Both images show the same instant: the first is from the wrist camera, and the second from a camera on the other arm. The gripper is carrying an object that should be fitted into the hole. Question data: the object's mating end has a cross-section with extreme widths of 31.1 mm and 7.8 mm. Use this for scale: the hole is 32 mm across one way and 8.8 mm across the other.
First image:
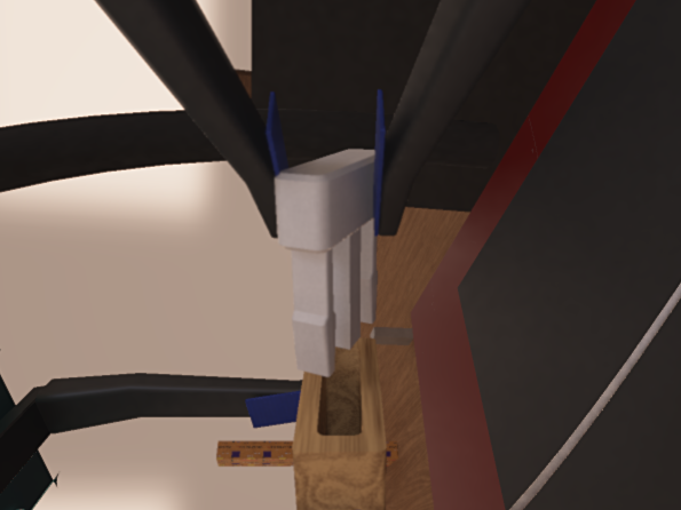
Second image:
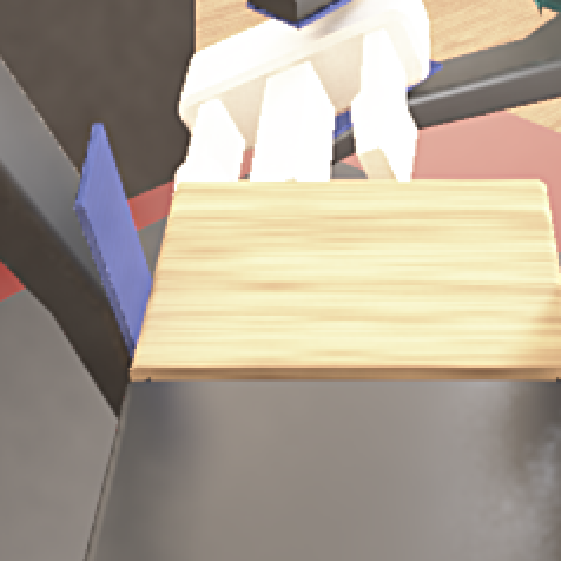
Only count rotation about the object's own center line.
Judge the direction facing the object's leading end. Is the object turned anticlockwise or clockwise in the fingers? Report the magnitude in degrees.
Anticlockwise, 23 degrees

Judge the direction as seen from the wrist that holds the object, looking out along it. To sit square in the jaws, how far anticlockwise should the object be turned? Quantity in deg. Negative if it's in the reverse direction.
+23

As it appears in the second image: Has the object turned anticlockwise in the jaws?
Yes

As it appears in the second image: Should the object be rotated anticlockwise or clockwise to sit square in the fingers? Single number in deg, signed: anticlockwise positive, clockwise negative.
-23
